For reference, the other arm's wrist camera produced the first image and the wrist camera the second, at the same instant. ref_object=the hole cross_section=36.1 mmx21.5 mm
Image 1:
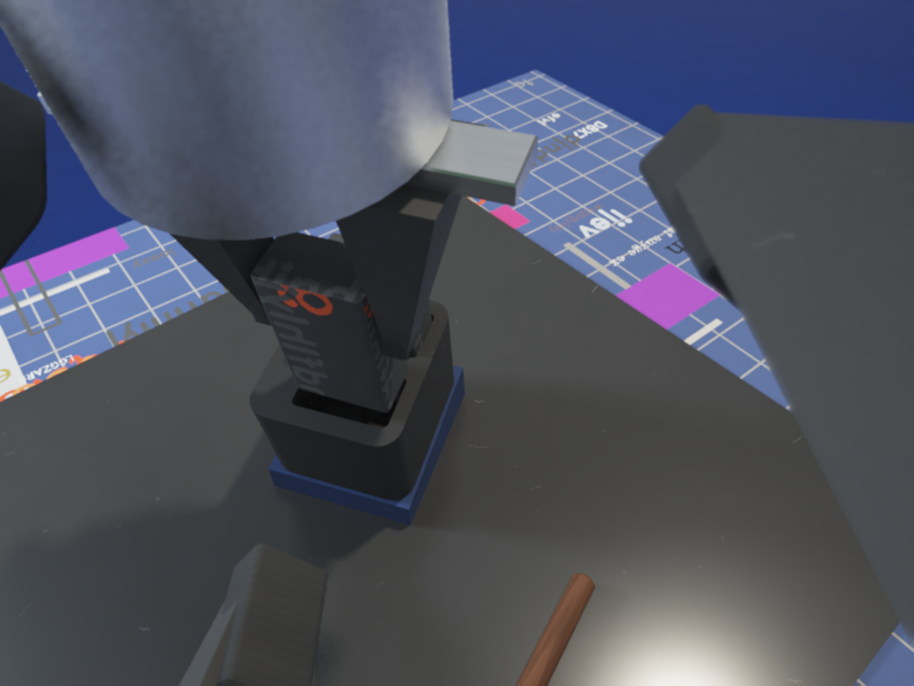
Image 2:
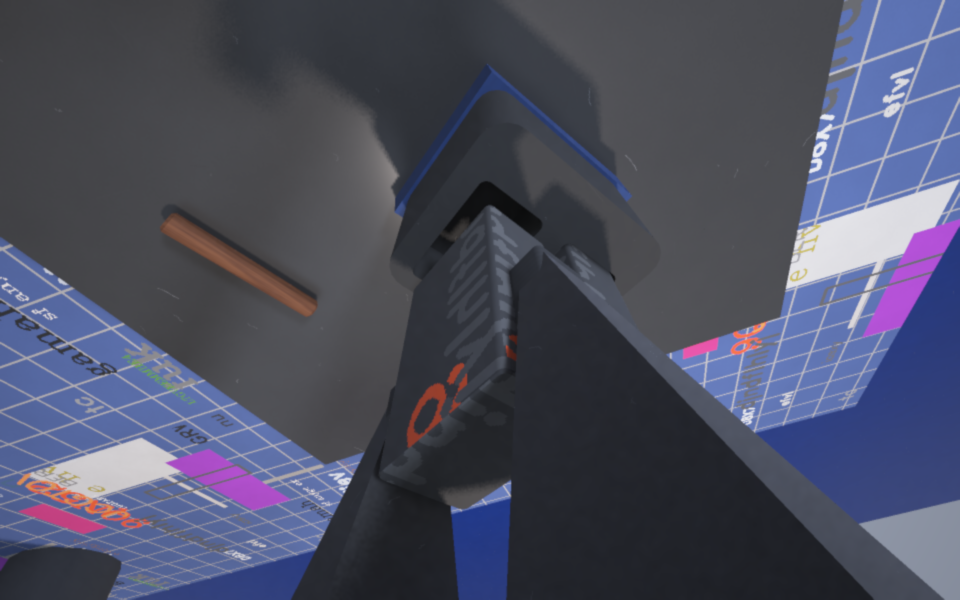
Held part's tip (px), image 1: (353, 377)
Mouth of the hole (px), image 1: (349, 391)
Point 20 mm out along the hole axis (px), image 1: (339, 357)
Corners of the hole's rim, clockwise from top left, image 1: (315, 355), (408, 378), (386, 429), (289, 404)
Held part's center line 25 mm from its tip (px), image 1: (339, 332)
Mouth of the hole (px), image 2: (475, 249)
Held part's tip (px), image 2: (476, 269)
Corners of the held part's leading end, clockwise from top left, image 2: (488, 202), (545, 246), (466, 324), (411, 291)
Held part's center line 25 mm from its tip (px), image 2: (477, 328)
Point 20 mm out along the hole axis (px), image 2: (476, 289)
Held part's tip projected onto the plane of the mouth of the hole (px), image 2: (476, 256)
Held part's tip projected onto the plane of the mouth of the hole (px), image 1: (356, 388)
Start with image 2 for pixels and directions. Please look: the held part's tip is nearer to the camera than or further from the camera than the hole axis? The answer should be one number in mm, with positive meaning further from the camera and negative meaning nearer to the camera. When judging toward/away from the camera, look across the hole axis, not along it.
2.6
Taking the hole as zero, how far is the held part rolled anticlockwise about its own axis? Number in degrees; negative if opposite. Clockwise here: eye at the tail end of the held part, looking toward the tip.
-1
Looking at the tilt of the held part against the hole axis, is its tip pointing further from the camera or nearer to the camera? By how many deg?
0°
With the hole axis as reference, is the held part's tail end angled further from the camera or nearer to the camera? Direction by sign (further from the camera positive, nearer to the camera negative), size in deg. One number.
0
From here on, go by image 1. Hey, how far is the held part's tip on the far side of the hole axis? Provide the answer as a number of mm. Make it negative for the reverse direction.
0.2
